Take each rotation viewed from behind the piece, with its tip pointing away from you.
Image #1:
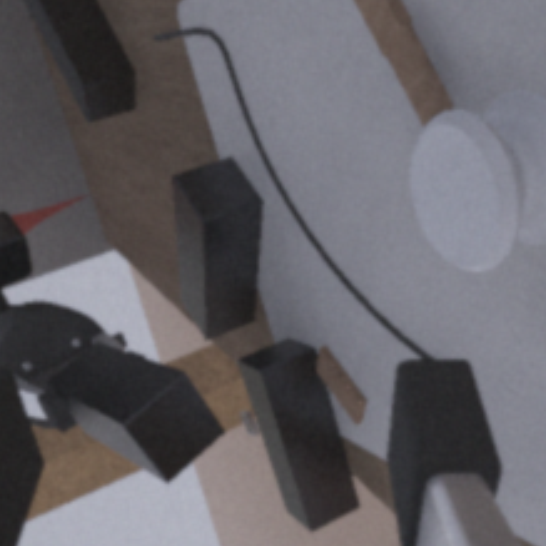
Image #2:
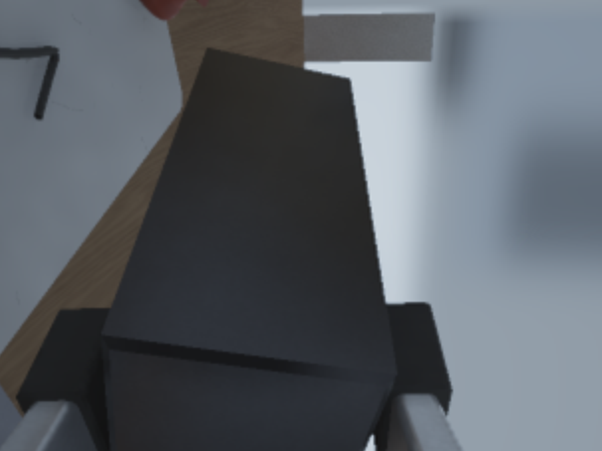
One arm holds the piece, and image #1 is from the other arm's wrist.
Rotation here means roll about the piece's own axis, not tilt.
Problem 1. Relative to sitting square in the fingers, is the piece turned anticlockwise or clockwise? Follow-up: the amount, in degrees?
clockwise, 12 deg
